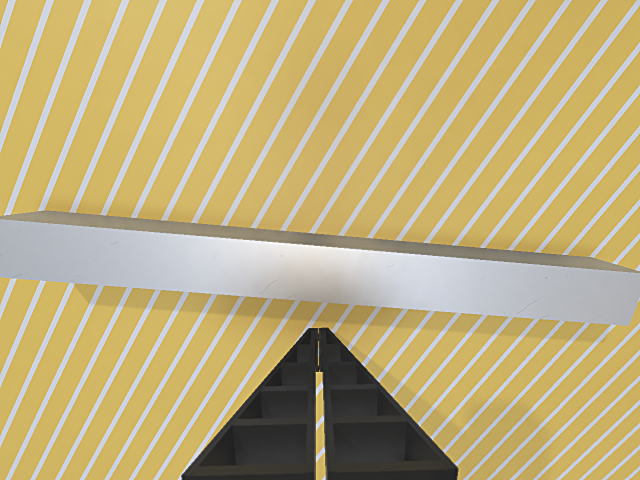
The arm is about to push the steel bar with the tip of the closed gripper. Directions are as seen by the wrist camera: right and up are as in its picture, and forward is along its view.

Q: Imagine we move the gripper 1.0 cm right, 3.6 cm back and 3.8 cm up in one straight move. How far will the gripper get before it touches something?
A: About 2.6 cm

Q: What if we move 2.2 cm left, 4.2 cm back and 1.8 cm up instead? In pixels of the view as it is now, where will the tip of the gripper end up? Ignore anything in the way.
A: [258, 328]

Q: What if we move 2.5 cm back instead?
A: [318, 356]
